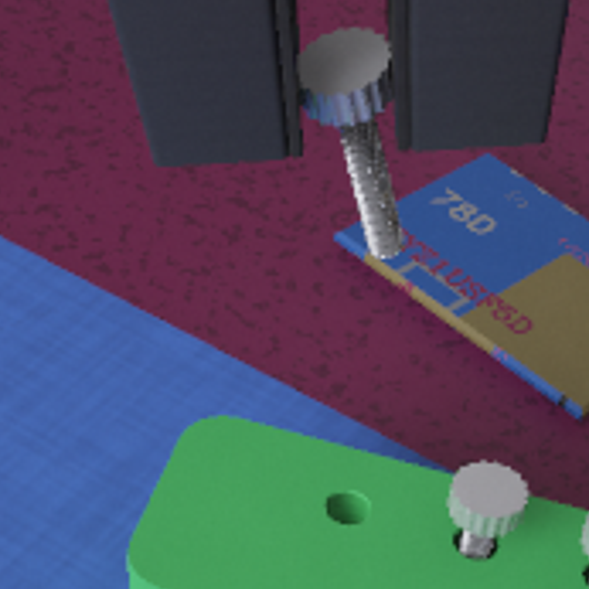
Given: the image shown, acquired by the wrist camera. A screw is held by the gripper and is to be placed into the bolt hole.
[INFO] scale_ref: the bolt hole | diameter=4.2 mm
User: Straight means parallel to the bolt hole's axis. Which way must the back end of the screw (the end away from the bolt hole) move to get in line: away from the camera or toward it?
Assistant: Away from the camera
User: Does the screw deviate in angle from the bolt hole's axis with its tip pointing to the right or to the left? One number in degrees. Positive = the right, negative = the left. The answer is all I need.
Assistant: 17
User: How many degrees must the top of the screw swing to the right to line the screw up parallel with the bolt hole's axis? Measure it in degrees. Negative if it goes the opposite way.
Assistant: 17
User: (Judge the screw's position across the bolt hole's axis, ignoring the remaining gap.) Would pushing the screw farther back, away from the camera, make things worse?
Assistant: Yes
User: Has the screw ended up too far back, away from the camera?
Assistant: Yes
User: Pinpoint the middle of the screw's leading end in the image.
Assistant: (386, 246)
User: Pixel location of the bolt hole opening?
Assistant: (348, 507)
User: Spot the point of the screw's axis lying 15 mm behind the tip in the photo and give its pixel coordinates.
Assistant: (349, 91)
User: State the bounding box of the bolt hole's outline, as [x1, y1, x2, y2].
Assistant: [326, 491, 369, 523]
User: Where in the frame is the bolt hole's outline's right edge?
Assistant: (369, 510)
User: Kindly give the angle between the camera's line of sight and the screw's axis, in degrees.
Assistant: 47°
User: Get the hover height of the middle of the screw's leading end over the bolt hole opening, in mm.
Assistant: 27 mm
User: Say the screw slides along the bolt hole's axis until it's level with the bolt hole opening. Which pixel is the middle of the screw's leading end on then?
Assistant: (352, 481)
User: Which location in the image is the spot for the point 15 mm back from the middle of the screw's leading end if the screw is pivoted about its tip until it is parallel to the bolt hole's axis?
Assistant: (412, 75)
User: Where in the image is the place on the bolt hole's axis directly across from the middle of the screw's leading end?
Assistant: (382, 272)
